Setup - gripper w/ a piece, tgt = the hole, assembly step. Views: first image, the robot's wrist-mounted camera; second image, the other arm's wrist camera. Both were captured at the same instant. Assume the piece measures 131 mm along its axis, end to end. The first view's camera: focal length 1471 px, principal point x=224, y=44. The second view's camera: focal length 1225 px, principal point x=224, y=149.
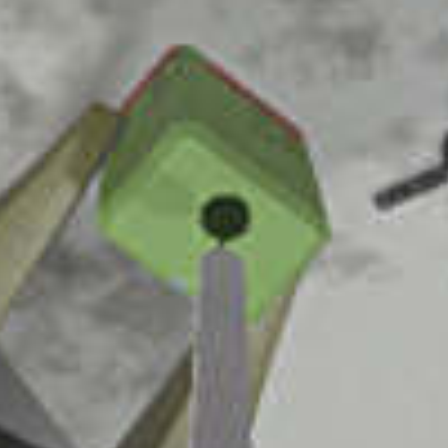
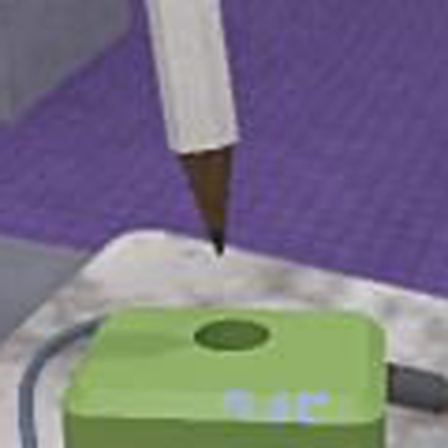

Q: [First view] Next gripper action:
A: Tilt the piece's back end 2.1 degrees right and 8.1 degrees away from the camera, pivoting on its leading end. Shift the piece 1 mm right. Then slide it straight in.
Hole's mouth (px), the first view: x=225, y=217
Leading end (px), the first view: x=221, y=244
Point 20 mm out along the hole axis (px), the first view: x=231, y=266
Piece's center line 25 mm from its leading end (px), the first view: x=221, y=291
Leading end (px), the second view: x=220, y=254
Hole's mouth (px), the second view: x=231, y=335
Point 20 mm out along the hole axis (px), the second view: x=227, y=183
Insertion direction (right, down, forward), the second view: [0.03, 0.96, 0.27]
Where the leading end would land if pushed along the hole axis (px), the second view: x=223, y=337
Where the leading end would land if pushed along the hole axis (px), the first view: x=218, y=218
